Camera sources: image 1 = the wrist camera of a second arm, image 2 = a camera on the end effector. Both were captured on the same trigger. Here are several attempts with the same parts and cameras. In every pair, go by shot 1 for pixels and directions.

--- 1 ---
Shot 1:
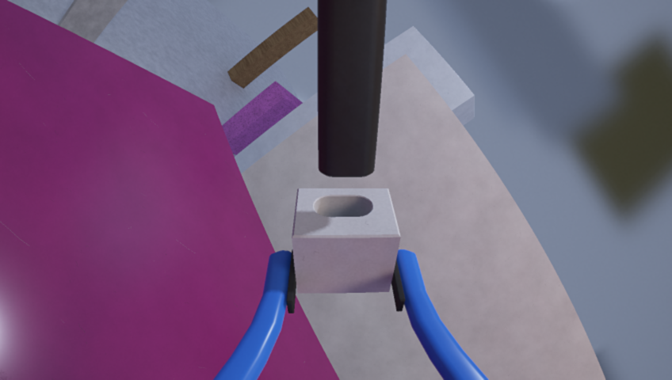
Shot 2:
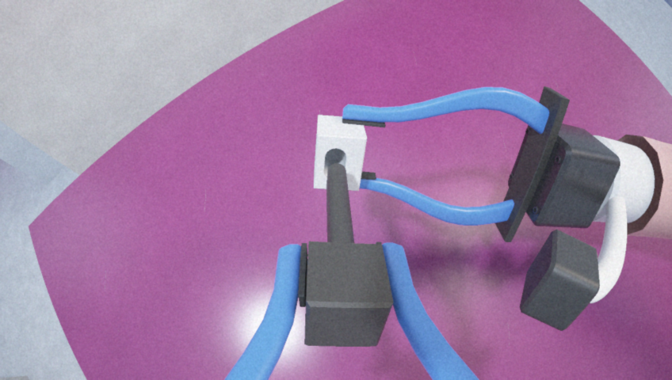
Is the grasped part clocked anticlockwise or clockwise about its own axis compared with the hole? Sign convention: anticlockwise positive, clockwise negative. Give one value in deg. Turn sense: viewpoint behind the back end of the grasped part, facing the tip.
0
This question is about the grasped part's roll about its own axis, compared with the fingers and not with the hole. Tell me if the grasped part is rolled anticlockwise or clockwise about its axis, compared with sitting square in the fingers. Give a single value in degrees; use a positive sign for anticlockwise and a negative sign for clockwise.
-5
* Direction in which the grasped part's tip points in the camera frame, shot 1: [-0.02, 0.81, 0.58]

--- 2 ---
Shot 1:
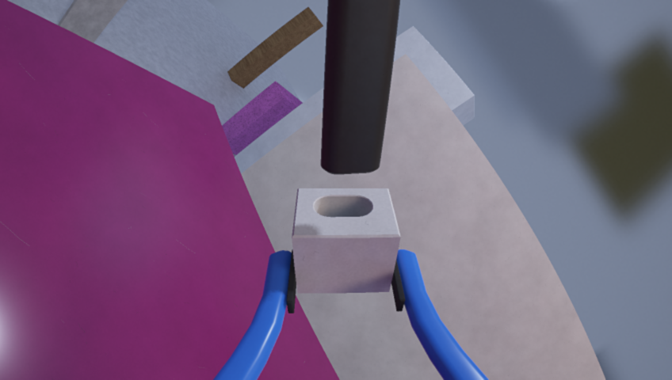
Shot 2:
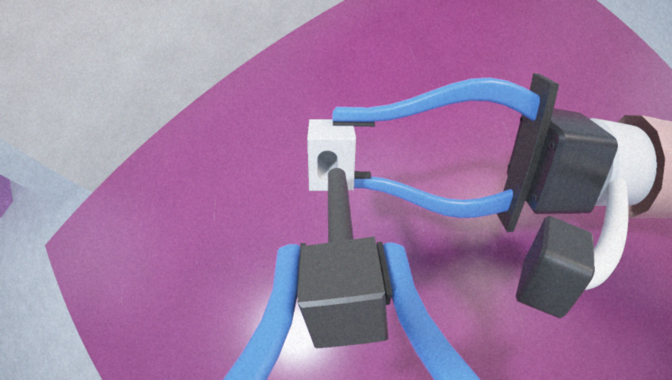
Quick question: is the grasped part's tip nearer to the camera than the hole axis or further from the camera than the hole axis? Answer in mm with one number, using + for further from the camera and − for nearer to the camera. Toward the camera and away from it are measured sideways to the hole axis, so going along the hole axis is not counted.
-4.4
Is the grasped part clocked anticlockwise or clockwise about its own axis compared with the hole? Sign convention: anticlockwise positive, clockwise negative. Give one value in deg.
9
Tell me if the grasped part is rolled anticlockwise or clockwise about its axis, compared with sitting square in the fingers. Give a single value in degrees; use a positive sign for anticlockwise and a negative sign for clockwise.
9
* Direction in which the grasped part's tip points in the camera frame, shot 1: [-0.06, 0.82, 0.57]
